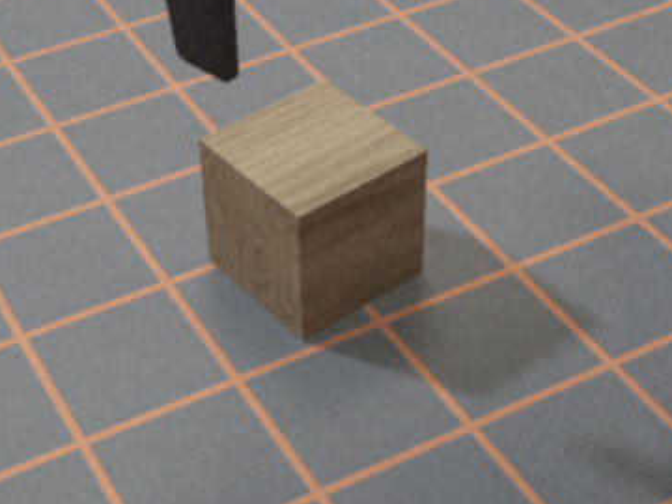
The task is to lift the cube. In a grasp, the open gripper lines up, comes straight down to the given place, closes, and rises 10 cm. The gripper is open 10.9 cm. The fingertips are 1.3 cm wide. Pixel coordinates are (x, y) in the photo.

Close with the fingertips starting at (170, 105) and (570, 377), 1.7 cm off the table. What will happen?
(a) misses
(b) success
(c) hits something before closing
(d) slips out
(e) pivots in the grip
b
